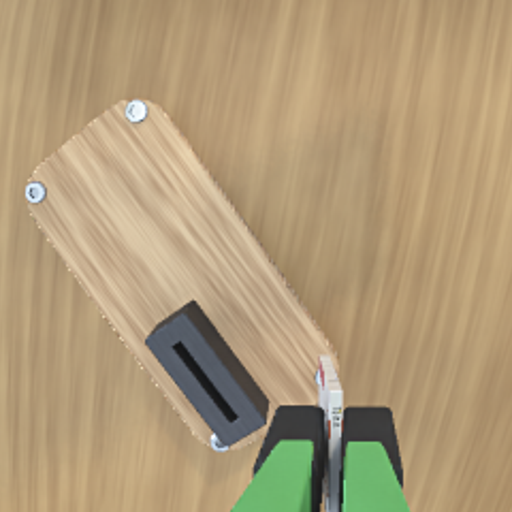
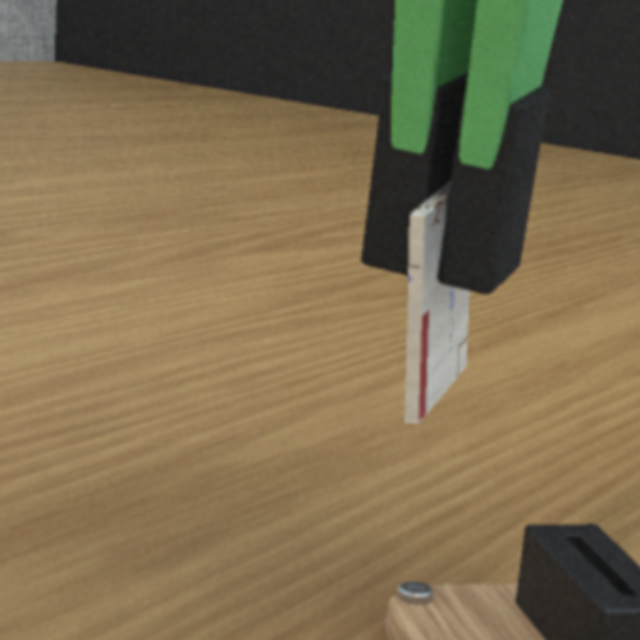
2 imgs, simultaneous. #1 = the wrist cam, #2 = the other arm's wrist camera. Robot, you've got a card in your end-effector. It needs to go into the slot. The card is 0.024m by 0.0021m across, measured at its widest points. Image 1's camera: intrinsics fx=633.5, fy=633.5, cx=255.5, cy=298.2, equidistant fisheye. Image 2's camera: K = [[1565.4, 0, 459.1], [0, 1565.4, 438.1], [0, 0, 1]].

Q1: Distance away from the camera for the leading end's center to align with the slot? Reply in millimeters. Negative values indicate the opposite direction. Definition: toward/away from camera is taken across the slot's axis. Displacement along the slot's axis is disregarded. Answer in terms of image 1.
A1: +7.8
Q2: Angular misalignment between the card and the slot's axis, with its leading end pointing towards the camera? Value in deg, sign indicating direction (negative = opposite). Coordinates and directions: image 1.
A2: -9
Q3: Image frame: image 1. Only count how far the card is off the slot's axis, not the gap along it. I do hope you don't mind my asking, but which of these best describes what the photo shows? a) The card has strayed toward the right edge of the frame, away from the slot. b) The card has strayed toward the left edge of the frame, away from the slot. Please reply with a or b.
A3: a
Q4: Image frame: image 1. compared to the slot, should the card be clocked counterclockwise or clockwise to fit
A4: counterclockwise
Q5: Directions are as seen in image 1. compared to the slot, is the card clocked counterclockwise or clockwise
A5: clockwise
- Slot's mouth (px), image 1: x=205, y=383
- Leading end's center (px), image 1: x=324, y=411
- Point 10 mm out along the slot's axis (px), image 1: x=199, y=399
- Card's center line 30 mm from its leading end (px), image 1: x=334, y=458
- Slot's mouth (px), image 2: x=600, y=563
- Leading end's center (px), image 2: x=436, y=394
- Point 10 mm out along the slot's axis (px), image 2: x=609, y=502
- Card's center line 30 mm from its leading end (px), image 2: x=443, y=205
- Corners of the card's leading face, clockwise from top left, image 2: x=453, y=365, x=466, y=367, x=418, y=425, x=404, y=423
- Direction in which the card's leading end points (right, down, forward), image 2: [-0.04, 0.91, 0.42]
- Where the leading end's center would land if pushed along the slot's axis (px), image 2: x=421, y=532
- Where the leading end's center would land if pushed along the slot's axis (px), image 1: x=321, y=373
